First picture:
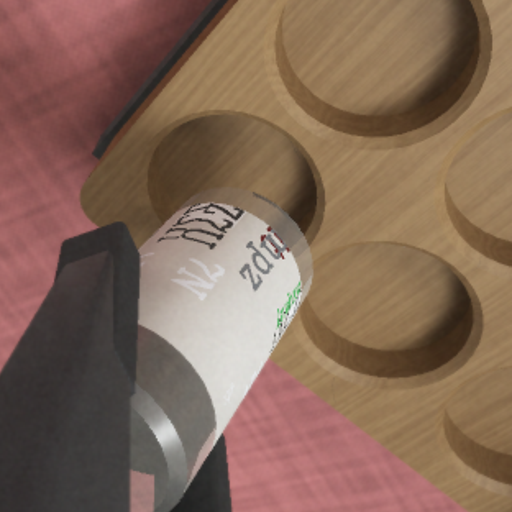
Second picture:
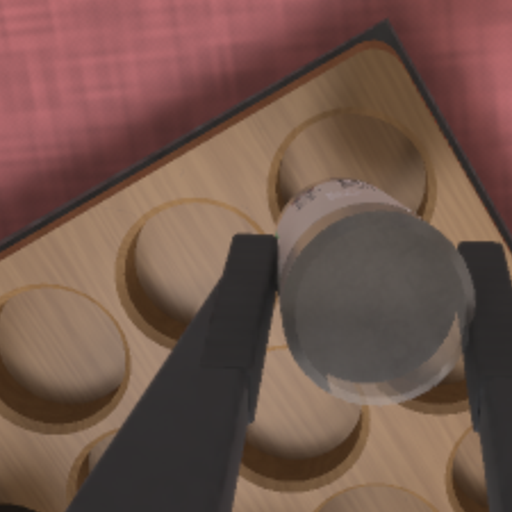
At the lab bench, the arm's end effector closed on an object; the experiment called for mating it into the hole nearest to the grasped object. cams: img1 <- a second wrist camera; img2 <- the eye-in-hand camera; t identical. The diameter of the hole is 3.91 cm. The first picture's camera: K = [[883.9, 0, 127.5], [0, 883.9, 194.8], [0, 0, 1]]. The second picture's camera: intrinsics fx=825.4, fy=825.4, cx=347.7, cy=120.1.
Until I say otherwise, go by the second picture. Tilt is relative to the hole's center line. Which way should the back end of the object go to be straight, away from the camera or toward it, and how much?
Away from the camera, 10 degrees.

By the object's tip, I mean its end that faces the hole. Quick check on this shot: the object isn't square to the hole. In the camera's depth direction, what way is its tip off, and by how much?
Away from the camera, 10°

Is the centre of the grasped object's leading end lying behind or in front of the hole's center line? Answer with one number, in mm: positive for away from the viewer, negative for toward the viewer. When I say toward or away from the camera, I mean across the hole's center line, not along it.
6.8

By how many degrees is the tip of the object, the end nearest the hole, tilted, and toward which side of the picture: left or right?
7° to the left
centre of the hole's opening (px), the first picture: (228, 196)
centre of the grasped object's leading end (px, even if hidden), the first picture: (242, 251)
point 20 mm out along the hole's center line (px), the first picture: (209, 245)
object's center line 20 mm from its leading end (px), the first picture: (202, 302)
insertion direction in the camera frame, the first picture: [0.29, -0.51, 0.81]
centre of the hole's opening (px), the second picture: (351, 191)
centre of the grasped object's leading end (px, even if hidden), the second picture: (339, 243)
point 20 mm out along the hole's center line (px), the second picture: (350, 214)
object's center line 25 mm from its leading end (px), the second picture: (352, 264)
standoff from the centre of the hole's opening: 20.8 mm
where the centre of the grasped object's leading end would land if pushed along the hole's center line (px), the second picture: (341, 216)
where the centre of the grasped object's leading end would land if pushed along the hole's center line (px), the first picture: (259, 199)
